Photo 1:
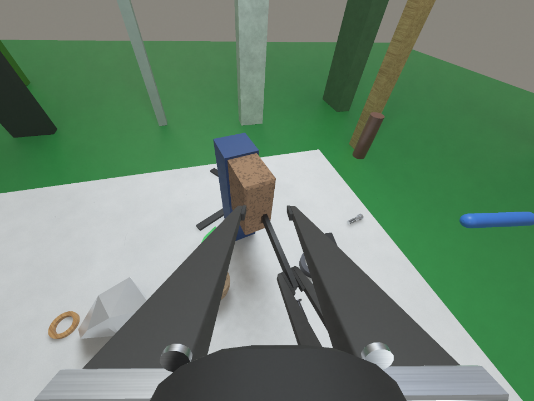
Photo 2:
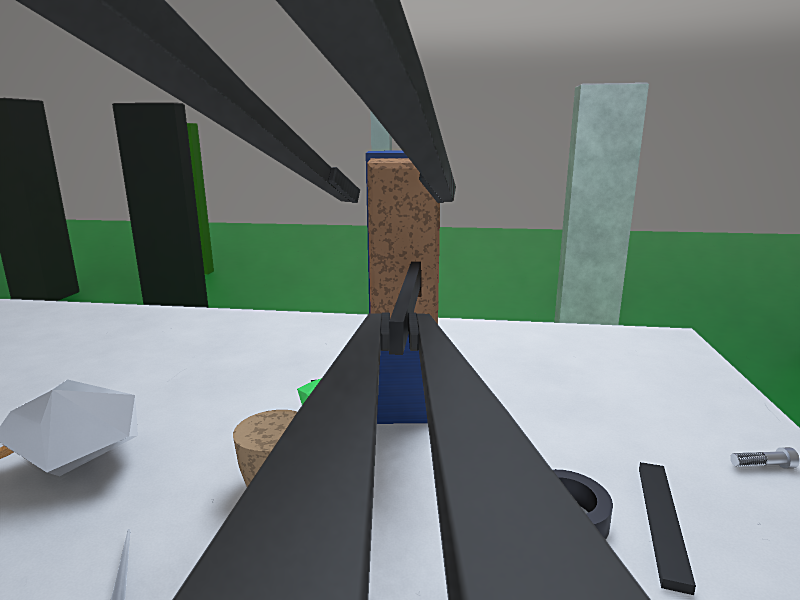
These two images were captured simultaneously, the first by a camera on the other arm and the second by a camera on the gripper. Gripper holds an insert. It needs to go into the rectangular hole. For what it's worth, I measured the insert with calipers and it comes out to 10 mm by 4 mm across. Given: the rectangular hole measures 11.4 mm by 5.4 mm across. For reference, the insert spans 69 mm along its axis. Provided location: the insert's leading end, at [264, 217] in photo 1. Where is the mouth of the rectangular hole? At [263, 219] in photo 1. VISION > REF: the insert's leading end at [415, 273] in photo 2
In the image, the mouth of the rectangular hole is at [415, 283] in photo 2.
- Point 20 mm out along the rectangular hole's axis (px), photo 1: [272, 235]
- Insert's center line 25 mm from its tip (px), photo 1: [273, 239]
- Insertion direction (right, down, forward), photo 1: [-0.45, -0.68, 0.58]
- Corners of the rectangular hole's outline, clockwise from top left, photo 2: [408, 270], [421, 270], [421, 296], [408, 297]
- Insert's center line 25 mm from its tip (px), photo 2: [410, 291]
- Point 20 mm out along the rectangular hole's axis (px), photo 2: [417, 298]
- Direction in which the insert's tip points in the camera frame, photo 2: [0.11, -0.31, 0.94]
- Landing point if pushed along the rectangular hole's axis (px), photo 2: [415, 272]
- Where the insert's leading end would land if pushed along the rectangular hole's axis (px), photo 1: [263, 216]
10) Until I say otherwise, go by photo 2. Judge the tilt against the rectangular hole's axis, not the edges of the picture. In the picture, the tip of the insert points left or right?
right
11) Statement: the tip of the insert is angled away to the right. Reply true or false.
true
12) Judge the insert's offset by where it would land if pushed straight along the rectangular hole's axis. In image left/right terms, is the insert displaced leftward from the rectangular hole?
No
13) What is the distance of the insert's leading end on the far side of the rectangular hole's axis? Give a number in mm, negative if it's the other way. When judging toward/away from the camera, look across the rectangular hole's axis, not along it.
-5
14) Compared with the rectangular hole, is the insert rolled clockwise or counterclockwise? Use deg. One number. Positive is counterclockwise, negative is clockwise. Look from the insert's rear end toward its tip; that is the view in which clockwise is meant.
-1
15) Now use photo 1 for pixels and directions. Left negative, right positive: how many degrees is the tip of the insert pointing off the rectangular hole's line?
7°
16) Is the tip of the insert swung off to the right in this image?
Yes.
